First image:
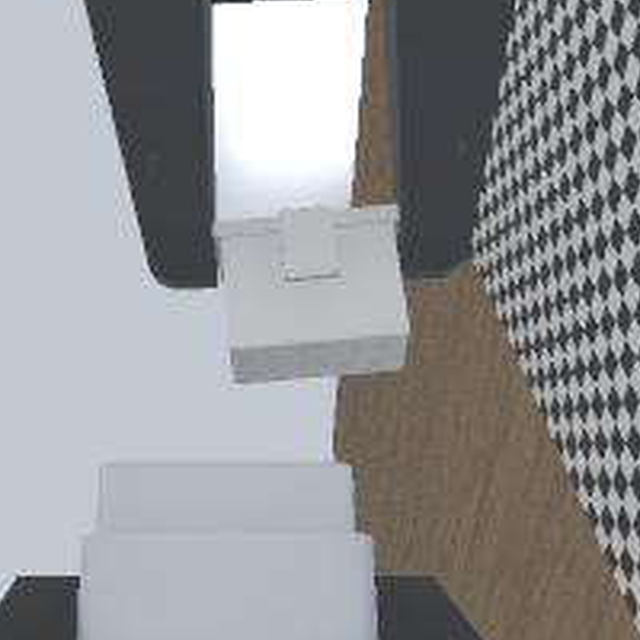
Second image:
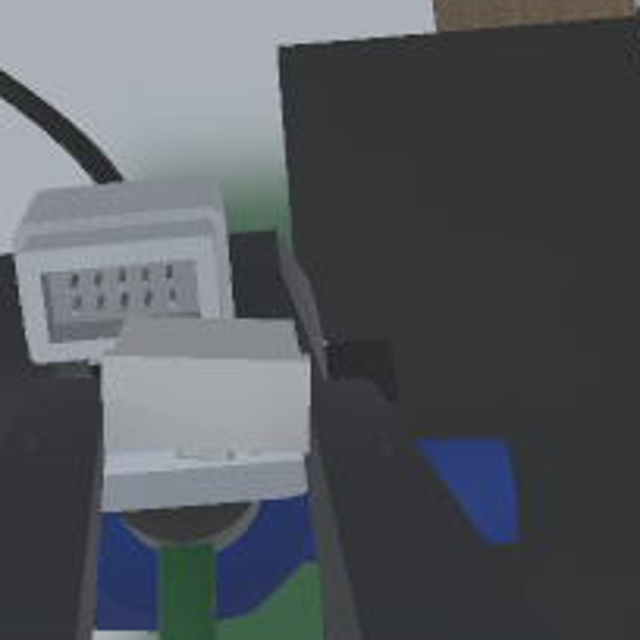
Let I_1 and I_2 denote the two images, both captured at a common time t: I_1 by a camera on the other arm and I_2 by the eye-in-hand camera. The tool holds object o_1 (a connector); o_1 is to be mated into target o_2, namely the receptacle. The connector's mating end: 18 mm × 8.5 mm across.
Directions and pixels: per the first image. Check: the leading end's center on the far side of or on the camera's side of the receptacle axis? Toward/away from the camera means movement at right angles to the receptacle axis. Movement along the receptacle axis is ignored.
camera's side

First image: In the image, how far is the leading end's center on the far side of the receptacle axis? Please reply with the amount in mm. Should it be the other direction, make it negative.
-1.5

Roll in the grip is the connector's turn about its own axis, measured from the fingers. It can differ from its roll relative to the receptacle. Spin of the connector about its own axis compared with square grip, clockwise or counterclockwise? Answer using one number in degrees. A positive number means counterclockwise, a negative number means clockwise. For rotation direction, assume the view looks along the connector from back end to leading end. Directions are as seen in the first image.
0

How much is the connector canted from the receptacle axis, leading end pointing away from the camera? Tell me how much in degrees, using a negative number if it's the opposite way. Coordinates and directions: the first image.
-7

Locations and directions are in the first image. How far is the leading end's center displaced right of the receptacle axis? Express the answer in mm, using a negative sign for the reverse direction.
10.0

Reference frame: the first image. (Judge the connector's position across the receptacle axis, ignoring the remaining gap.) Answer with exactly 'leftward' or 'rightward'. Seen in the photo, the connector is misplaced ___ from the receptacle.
rightward

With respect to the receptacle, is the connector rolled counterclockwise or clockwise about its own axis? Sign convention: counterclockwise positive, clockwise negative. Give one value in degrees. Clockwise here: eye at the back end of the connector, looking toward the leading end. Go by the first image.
-6

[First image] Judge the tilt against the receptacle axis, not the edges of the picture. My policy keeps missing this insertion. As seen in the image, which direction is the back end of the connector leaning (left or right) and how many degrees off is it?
Left, 3 degrees

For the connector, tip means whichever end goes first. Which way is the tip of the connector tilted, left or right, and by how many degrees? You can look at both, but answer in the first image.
Right, 3 degrees
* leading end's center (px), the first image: x=318, y=359
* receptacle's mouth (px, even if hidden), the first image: x=223, y=480
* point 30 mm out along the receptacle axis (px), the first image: x=220, y=218
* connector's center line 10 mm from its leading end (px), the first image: x=309, y=278
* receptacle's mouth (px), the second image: x=121, y=301
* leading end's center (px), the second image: x=208, y=354
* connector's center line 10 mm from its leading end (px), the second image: x=206, y=385
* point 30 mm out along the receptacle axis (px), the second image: x=106, y=421
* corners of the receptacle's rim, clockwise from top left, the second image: x=39, y=273, x=195, y=258, x=202, y=330, x=49, y=343
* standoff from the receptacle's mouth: 12.2 mm
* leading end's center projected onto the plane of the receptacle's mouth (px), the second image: x=204, y=312
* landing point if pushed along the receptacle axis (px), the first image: x=323, y=475

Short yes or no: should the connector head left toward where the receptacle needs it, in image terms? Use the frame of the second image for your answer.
Yes

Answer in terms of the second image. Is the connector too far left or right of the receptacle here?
right
